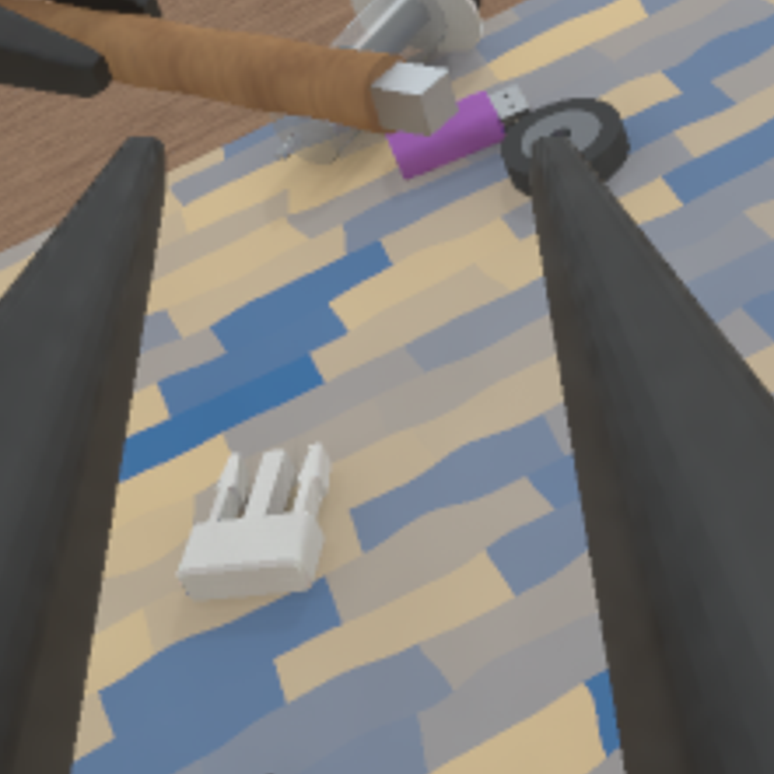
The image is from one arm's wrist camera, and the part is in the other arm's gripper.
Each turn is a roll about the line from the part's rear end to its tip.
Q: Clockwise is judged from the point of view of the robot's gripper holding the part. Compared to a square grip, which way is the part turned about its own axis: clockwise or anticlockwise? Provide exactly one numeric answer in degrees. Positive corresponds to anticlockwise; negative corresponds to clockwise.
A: 15
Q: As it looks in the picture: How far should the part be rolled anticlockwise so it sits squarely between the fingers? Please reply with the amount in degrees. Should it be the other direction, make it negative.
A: 15
